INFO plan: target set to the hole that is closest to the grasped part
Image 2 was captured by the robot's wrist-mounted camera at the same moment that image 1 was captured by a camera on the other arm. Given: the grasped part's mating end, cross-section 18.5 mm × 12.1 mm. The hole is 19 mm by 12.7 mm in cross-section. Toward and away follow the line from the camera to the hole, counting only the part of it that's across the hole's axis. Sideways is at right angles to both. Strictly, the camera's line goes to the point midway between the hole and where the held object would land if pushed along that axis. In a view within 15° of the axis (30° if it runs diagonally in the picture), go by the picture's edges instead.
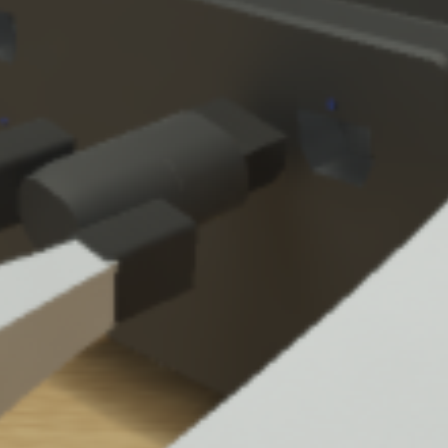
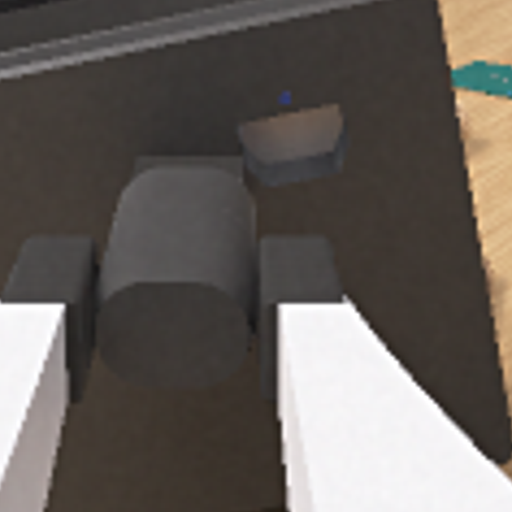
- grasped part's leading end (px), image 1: [254, 141]
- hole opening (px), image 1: [334, 148]
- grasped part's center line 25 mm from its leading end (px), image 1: [159, 181]
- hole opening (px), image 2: [295, 147]
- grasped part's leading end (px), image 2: [190, 187]
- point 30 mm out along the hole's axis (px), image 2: [307, 211]
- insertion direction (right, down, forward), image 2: [0.01, -0.25, 0.97]
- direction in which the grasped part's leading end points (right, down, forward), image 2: [0.03, -0.28, 0.96]
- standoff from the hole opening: 2.9 mm
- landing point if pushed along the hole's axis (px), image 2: [190, 182]
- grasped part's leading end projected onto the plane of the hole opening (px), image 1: [264, 137]
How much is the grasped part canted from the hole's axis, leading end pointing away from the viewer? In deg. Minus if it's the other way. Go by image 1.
-2
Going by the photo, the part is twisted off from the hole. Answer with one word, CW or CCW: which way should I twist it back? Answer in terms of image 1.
CCW
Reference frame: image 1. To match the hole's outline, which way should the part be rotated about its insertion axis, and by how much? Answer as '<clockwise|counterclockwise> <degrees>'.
counterclockwise 12
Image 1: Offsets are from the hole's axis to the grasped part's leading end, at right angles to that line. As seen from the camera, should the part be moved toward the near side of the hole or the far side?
near
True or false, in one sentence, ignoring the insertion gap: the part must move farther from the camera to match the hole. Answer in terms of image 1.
False, it must not move farther from the camera.
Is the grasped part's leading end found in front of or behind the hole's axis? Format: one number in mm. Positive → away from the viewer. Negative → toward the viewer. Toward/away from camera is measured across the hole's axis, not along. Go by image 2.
5.8
